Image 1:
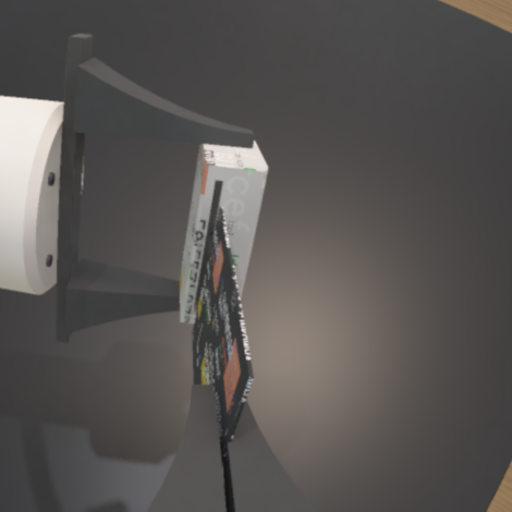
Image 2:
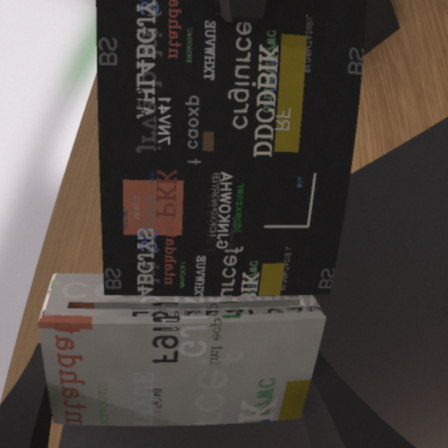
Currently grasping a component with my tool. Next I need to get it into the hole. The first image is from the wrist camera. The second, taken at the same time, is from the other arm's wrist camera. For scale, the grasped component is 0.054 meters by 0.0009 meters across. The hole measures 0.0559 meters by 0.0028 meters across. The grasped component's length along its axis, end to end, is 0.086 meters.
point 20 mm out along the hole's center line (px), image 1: (209, 282)
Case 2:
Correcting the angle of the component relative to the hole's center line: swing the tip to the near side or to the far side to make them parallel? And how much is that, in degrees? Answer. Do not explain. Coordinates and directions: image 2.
0°
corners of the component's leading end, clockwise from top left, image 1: (219, 209), (221, 210), (194, 330), (192, 329)
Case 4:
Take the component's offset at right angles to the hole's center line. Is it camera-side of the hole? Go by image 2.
No.
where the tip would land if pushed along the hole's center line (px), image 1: (206, 271)
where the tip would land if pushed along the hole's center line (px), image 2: (219, 302)
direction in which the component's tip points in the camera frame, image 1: [0.03, -0.41, 0.91]
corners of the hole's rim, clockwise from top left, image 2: (68, 301), (300, 298), (303, 305), (67, 308)
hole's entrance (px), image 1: (207, 253)
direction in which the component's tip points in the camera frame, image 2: [0.00, 0.93, 0.36]
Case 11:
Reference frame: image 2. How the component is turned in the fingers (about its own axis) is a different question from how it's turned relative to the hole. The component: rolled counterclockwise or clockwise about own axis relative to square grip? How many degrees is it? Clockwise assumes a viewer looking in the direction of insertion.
clockwise, 10°
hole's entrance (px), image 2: (187, 305)
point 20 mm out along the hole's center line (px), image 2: (191, 227)
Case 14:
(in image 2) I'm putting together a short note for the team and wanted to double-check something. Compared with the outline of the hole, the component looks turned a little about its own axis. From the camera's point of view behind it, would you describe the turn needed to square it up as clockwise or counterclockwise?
Counterclockwise
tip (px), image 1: (206, 274)
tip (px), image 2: (219, 296)
